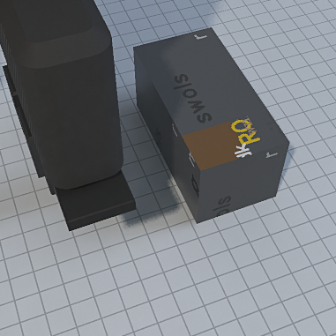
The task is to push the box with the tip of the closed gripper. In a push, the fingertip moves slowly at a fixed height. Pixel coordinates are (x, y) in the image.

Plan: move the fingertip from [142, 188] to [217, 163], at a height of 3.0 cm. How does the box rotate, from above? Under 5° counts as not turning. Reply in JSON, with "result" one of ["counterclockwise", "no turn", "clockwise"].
{"result": "counterclockwise"}

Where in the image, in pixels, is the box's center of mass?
[204, 121]

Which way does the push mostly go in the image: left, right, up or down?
right
